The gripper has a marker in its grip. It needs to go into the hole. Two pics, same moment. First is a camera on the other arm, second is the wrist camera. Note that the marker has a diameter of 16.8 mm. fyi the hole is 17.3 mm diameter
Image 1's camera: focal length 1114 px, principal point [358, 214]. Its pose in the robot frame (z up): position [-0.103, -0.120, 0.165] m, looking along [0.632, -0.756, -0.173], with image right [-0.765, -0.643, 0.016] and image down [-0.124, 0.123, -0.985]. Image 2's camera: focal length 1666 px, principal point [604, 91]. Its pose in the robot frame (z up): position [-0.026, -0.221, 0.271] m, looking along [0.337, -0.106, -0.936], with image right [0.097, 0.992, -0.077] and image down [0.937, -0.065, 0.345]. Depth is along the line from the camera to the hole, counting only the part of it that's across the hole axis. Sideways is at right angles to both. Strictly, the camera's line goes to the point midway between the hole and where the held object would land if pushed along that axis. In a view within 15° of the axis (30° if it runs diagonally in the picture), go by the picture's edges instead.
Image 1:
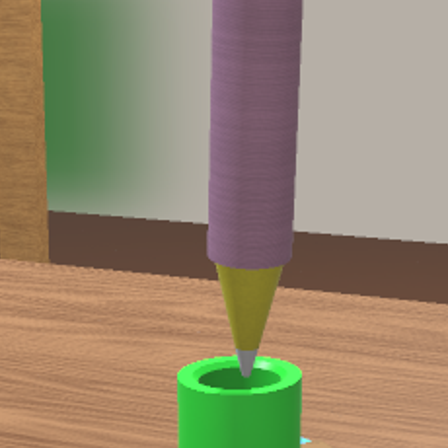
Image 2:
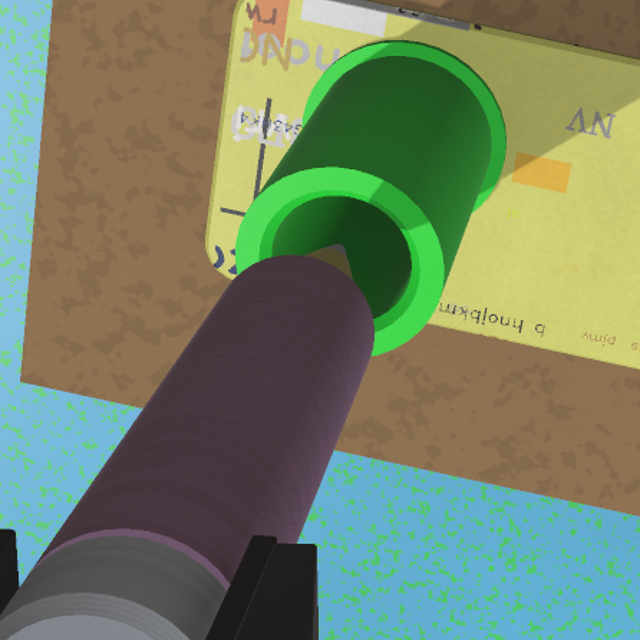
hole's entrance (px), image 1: [239, 374]
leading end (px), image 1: [246, 375]
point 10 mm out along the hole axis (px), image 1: [239, 327]
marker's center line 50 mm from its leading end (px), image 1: [253, 139]
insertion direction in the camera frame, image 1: [-0.02, 0.98, 0.17]
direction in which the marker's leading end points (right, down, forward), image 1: [-0.06, 0.95, 0.30]
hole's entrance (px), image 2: [339, 265]
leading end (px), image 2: [337, 250]
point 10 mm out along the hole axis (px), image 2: [319, 303]
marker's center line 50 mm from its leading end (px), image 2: [244, 424]
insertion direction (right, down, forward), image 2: [0.08, -0.34, 0.94]
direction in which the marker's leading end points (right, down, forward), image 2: [0.01, -0.22, 0.97]
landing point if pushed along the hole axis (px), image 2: [338, 249]
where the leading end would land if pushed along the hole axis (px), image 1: [246, 376]
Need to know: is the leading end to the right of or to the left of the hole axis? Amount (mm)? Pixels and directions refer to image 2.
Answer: left, 1 mm
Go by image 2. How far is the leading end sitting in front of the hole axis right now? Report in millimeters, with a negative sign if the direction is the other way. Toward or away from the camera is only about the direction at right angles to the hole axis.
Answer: 2
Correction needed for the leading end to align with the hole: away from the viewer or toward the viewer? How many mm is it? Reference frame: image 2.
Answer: away, 2 mm
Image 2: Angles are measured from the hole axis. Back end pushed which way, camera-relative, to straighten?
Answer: Away from the camera.
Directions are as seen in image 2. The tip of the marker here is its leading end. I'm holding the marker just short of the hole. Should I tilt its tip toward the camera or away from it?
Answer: Toward the camera.
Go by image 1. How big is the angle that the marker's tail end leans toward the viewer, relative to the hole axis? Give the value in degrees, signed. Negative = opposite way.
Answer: 8
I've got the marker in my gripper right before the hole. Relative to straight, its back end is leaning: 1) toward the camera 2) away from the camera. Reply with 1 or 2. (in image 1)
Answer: 1
